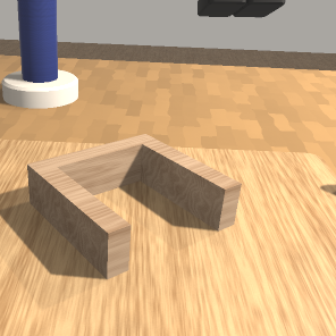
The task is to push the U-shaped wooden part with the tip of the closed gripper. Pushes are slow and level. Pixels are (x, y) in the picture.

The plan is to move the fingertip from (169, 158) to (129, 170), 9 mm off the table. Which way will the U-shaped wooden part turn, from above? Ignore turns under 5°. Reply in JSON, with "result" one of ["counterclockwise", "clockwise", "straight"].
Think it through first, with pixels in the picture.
In the picture, it goes mostly left.
The center of mass is at (119, 187). Projected to the push's height, it's at (119, 195).
The push's line passes above the center of mass.
Pushing left, above the center of mass, turns it counterclockwise.
Answer: {"result": "counterclockwise"}
